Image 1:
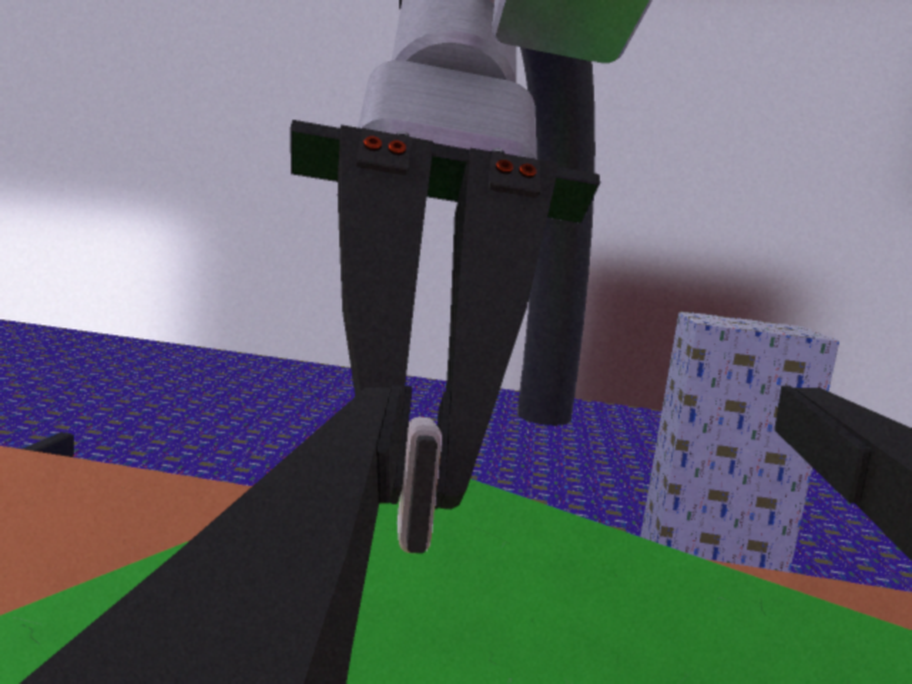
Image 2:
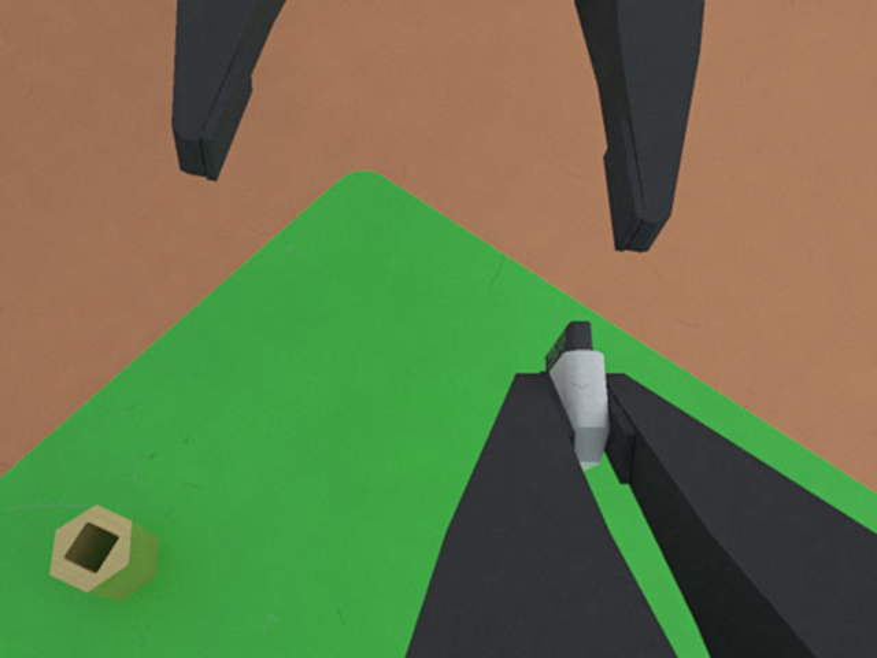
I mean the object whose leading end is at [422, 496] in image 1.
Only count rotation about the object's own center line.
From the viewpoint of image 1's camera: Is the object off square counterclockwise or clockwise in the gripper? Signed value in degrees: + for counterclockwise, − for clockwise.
+2
